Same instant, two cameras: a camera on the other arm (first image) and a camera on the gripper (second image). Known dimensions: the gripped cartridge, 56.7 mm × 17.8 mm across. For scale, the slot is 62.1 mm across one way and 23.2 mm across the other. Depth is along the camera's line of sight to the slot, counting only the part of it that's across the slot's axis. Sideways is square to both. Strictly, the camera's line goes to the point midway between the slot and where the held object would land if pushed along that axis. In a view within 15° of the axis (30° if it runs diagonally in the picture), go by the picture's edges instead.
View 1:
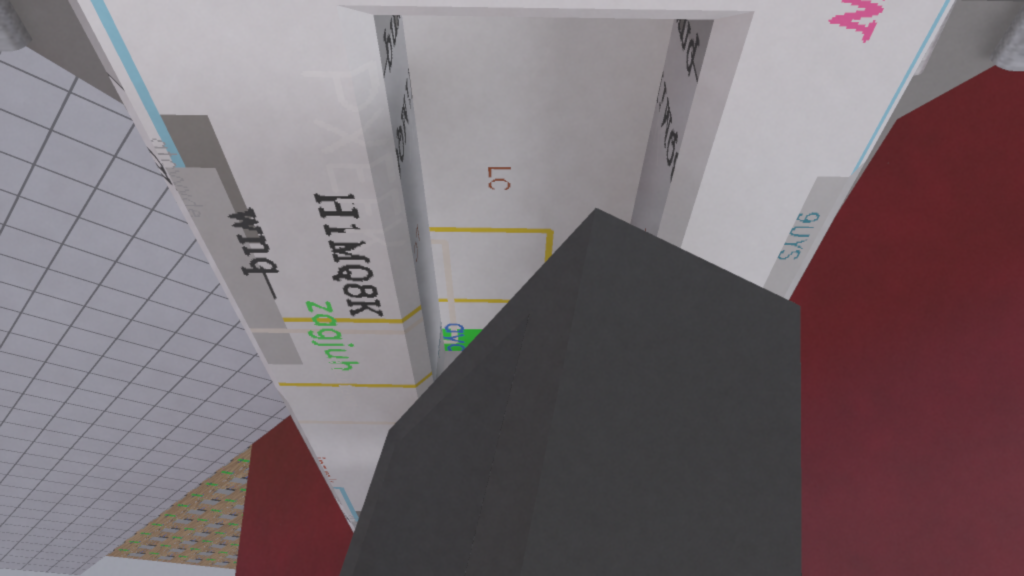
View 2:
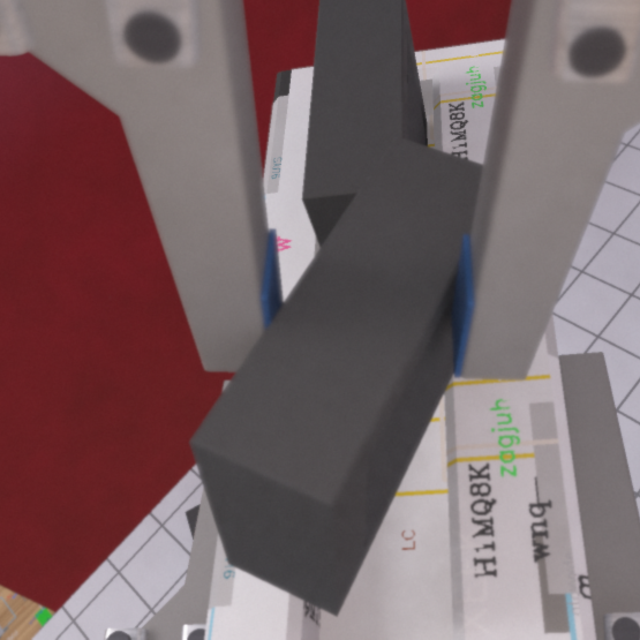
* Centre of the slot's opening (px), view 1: (530,302)
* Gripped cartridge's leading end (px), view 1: (537,382)
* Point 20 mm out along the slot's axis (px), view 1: (531,495)
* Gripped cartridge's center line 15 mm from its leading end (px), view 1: (505,524)
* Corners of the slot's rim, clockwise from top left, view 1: (369,31), (718,35), (608,434), (438,431)
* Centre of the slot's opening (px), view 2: (376,486)
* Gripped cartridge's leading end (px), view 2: (365,433)
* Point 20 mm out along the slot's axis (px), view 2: (350,433)
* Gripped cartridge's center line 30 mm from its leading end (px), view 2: (368,326)
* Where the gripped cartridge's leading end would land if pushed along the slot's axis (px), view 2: (371,447)
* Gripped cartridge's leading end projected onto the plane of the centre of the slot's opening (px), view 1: (537,339)
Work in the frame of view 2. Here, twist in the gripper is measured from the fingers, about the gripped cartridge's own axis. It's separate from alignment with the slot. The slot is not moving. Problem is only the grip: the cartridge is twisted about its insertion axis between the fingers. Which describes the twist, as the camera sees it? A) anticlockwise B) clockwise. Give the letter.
B
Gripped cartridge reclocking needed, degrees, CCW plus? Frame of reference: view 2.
+24°
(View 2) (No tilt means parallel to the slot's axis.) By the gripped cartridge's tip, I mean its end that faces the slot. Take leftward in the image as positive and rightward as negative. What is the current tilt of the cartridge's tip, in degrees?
12°
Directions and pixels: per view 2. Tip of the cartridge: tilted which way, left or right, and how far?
12° to the left
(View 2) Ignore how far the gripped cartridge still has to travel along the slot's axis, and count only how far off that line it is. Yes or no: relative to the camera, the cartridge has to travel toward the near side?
Yes
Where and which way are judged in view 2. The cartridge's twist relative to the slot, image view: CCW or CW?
CW
